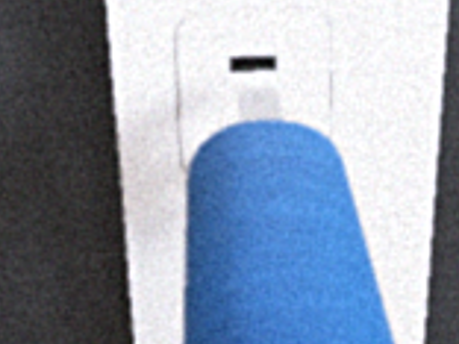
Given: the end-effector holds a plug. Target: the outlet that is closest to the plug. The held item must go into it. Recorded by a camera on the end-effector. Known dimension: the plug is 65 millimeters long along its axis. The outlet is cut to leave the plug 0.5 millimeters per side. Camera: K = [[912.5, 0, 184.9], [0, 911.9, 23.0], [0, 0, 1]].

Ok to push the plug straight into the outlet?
Yes. It's lined up and straight, so push it straight in.
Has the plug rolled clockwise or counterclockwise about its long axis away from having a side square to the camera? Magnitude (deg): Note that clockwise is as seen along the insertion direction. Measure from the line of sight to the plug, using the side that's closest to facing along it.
Clockwise, 5°
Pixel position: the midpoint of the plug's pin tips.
(257, 127)
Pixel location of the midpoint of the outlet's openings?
(254, 99)
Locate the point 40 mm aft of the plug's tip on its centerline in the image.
(278, 299)
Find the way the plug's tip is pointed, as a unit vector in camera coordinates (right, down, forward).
[0.01, -0.38, 0.92]
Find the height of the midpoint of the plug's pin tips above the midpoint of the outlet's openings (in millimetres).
9.2 mm
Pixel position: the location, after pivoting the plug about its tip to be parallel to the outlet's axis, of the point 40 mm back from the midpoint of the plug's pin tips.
(278, 299)
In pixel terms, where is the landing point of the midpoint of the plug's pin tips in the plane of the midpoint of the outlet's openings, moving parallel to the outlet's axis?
(254, 99)
